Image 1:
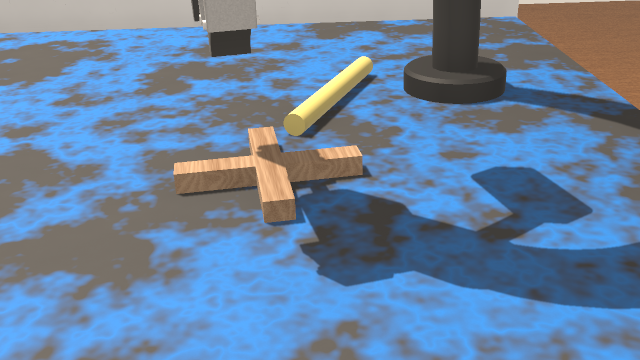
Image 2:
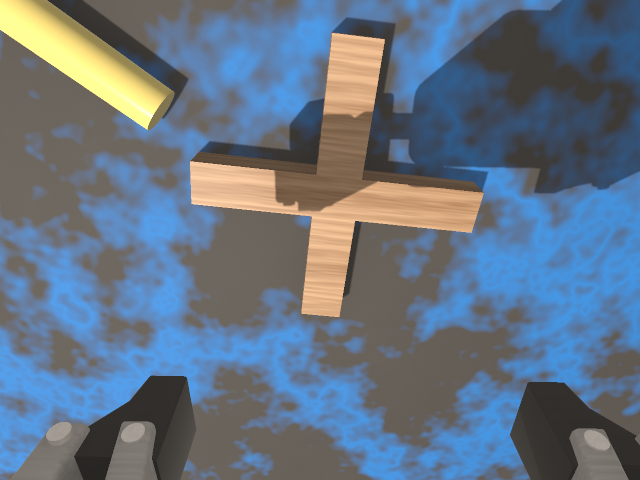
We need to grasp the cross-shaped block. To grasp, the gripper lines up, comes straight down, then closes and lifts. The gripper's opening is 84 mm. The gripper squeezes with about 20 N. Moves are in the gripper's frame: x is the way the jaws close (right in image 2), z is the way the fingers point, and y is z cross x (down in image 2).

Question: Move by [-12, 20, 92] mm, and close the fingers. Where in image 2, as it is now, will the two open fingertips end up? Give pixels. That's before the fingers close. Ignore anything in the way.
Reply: [225, 276] and [402, 279]

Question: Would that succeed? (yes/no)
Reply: yes

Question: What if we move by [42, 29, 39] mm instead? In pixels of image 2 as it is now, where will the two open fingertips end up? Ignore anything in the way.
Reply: [343, 375] and [568, 378]

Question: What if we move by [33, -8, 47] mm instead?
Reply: [322, 280] and [562, 284]

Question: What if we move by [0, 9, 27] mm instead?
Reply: [218, 357] and [476, 361]

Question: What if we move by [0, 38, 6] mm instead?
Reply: [212, 475] and [482, 479]

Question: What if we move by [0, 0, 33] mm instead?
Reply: [219, 322] and [475, 326]

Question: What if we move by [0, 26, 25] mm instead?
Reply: [222, 398] and [469, 402]

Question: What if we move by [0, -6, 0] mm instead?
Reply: [188, 387] and [524, 392]
